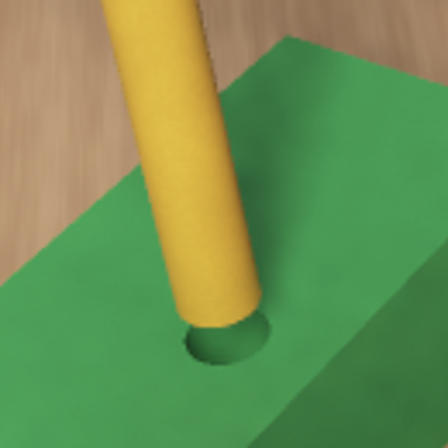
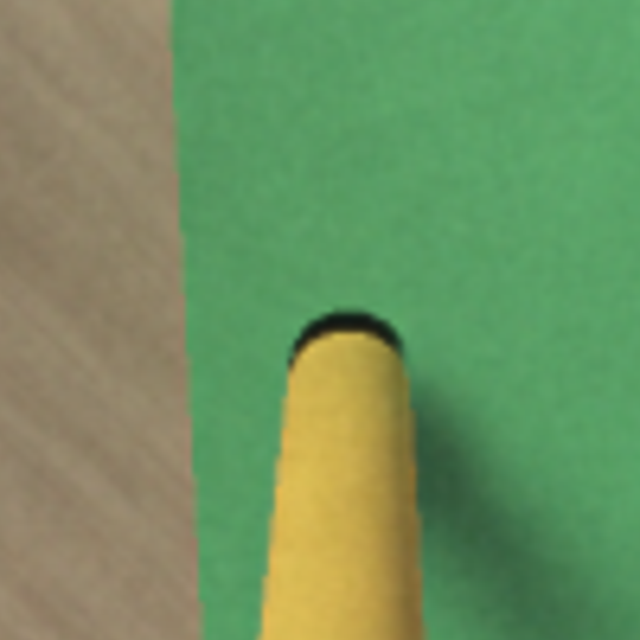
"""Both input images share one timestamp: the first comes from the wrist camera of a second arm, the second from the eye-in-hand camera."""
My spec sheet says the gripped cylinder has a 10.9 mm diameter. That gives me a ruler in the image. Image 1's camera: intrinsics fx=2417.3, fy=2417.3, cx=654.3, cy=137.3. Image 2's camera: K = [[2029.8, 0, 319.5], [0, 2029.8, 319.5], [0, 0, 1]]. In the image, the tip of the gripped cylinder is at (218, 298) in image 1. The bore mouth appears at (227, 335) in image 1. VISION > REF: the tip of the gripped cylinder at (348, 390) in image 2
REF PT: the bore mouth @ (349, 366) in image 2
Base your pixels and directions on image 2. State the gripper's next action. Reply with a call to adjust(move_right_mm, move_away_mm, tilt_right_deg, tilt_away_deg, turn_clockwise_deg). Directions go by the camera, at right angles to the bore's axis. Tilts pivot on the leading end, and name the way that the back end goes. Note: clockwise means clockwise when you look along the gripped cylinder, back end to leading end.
adjust(0.0, 0.1, 0, 0, 0)
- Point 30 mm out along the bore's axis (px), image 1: (186, 156)
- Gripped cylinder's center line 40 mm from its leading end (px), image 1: (160, 47)
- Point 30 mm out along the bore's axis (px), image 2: (346, 494)
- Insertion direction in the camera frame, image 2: [0.02, -0.31, 0.95]
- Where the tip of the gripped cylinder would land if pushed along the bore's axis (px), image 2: (349, 366)
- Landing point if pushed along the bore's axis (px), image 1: (227, 335)
